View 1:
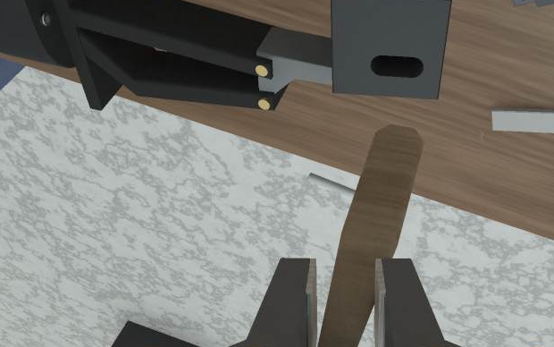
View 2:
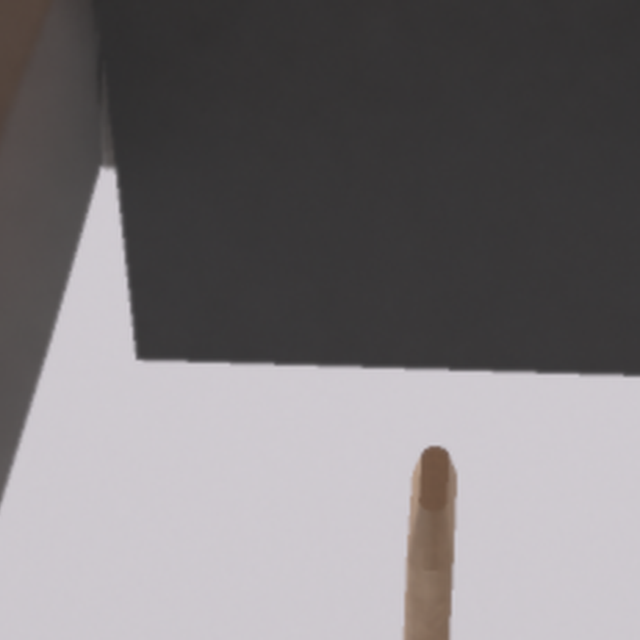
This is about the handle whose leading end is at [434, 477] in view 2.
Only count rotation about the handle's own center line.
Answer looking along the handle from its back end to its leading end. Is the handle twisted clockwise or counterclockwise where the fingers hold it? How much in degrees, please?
0°

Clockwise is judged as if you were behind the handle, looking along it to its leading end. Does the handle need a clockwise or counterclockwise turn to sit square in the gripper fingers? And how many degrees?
0°

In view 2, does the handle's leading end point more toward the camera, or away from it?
Toward
